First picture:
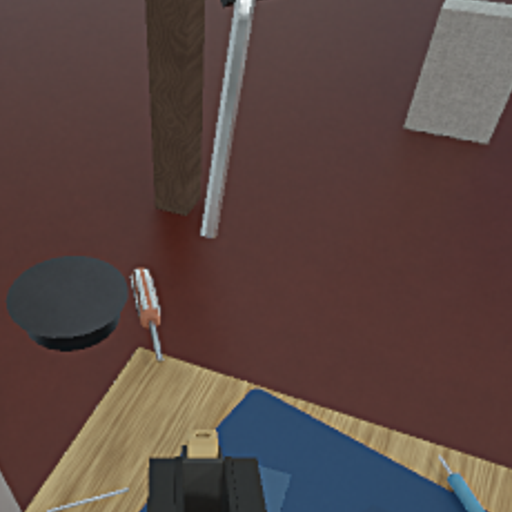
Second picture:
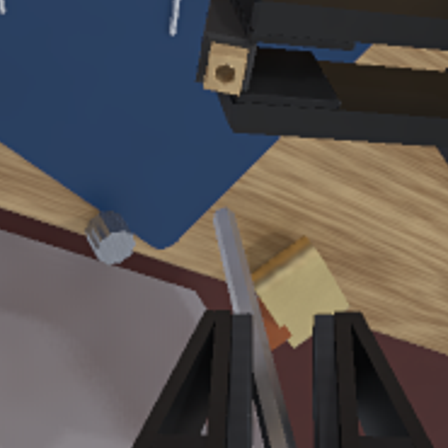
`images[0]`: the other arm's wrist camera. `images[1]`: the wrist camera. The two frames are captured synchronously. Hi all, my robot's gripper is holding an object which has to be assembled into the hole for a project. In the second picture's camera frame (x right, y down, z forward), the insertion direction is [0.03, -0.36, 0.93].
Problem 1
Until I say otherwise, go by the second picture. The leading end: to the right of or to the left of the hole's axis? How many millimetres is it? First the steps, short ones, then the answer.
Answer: Leading end at (223, 216), hole at (224, 75)
Gap along the axis ≈ 44.1 mm
Pushed straight in, it lands at (235, 79)
Its miss has a component of 11.4 px to the right
Scale that way ≈ 5.77 px/mm
Offset = 11.4 / 5.77 = 2.0 mm
Answer: right, 2.0 mm
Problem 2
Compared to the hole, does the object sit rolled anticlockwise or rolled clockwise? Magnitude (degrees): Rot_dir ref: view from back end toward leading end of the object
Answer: Hard to tell from this view: somewhere between 11° clockwise and 25° anticlockwise. A closer look or another angle would help.
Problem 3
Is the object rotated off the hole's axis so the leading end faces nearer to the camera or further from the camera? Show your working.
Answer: Leading end at (223, 216)
30 mm back along its center line: (252, 335)
If it were straight, that would be at (210, 357)
The difference has a component of 22.6 px nearer to the camera
At about 7.19 px/mm, that's 22.6 / 7.19 = 3.1 mm
Its back end leans asin(3.1 / 30) = 6° that way, so its leading end points further from the camera
Answer: further
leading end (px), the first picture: (208, 236)
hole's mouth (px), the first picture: (202, 434)
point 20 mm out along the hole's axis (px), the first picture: (205, 353)
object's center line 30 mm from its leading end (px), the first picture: (238, 43)
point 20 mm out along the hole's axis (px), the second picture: (218, 129)
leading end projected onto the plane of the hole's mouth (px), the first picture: (201, 437)
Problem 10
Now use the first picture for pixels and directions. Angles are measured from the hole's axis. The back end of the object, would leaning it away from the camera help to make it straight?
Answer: Yes
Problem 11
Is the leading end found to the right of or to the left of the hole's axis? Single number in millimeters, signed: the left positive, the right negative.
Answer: +0.3
